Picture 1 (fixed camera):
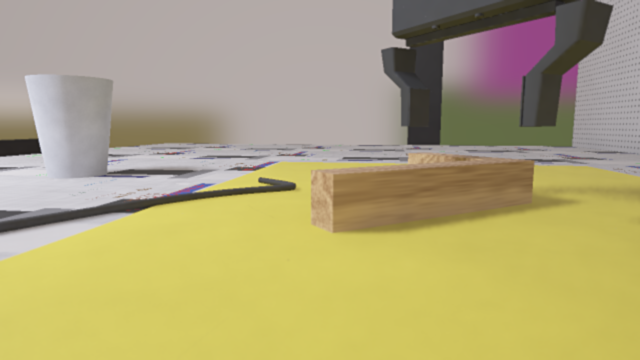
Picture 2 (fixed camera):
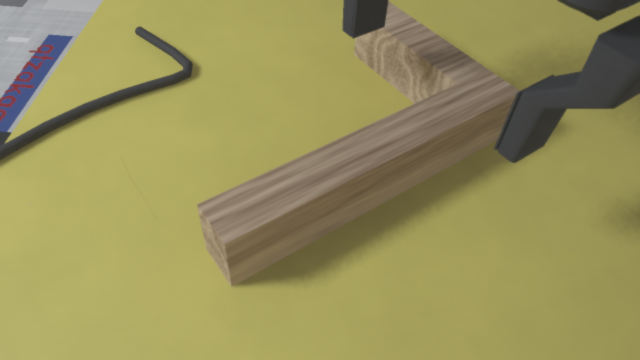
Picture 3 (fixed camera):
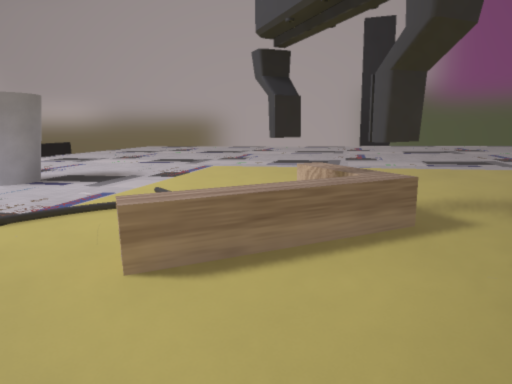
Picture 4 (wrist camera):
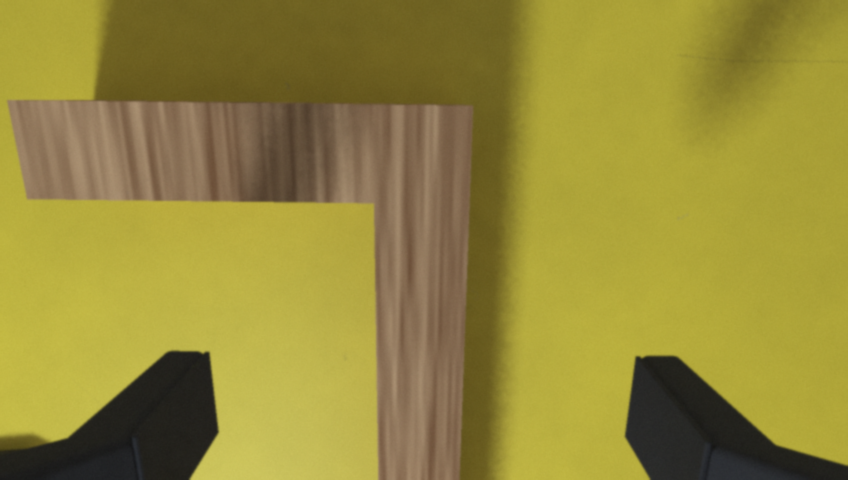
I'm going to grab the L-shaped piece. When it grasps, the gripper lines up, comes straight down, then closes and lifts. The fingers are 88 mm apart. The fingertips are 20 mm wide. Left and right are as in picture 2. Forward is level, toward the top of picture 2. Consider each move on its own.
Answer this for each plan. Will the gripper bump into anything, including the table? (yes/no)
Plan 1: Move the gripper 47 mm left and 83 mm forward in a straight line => no
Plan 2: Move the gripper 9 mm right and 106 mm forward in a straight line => no
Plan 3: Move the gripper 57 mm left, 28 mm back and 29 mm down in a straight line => no
